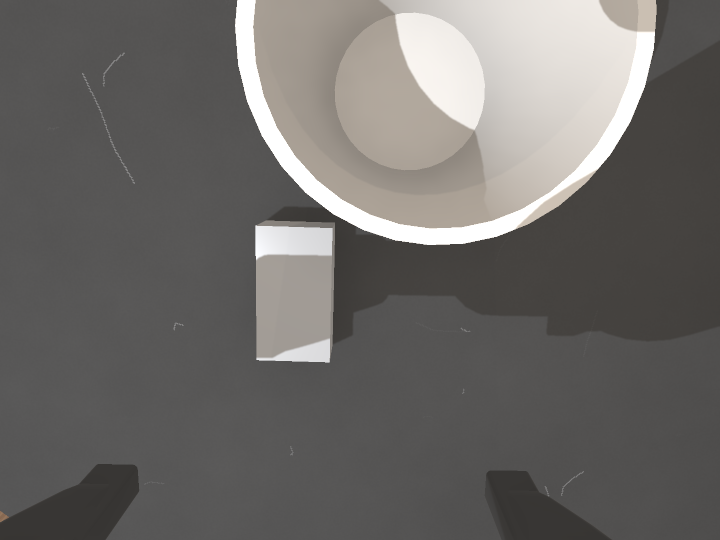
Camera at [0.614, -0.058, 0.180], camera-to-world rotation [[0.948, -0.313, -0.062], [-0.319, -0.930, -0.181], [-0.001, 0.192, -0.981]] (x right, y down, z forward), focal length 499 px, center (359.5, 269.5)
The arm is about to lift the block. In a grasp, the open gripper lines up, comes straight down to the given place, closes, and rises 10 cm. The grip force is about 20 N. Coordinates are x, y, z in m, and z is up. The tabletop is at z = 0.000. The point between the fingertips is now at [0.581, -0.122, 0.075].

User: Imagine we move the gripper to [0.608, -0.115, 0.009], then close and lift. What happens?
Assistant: A finger hits the block on the way in.

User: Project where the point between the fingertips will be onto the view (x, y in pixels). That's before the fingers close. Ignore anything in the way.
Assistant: [393, 333]
